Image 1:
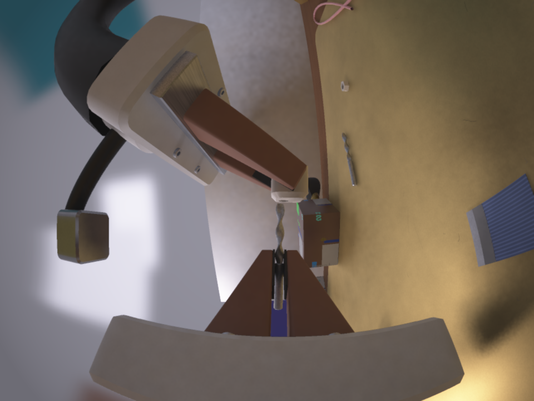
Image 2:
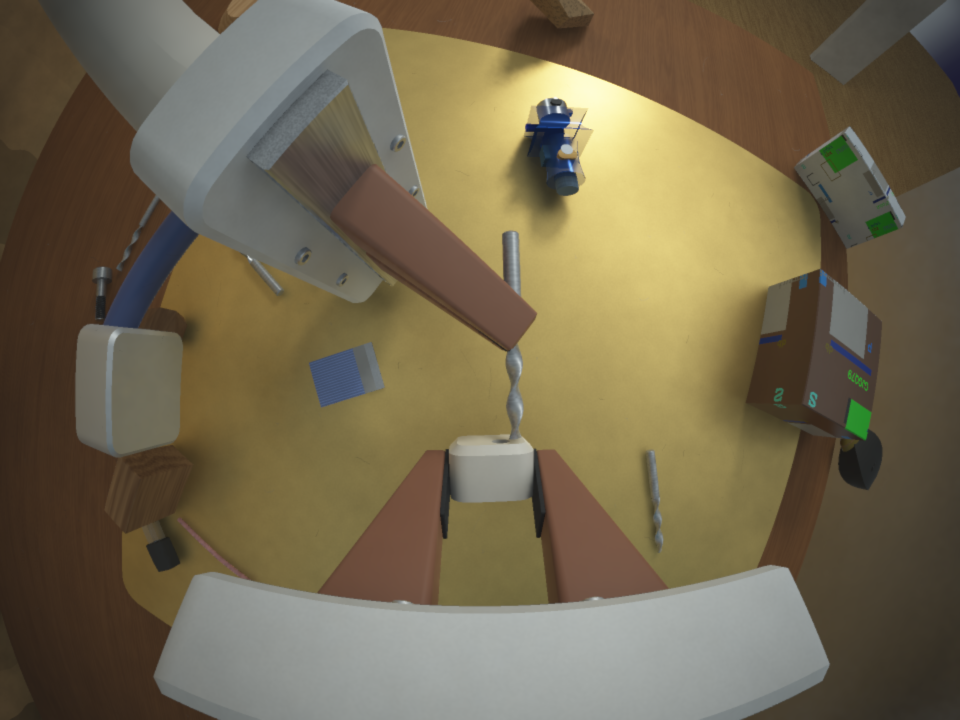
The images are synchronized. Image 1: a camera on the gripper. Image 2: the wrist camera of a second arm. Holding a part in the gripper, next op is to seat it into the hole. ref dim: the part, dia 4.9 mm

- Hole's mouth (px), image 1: (283, 200)
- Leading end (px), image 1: (280, 203)
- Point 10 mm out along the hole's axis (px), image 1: (283, 219)
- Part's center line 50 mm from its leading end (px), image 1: (278, 294)
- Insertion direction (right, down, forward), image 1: [0.02, -0.99, 0.13]
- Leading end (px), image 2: (515, 438)
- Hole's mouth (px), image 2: (500, 441)
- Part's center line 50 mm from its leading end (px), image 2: (511, 261)
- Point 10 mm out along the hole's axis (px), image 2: (500, 406)
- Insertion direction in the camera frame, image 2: [0.02, 1.00, 0.02]
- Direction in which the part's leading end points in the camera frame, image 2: [0.02, 1.00, 0.02]
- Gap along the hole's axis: 0.001 m
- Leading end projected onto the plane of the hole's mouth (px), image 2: (515, 442)
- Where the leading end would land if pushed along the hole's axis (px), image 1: (280, 201)
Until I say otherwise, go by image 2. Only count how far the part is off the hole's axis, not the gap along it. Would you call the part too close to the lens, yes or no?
Yes
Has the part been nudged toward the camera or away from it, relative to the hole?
Toward it
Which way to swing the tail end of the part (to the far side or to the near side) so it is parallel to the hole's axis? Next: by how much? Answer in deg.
0°
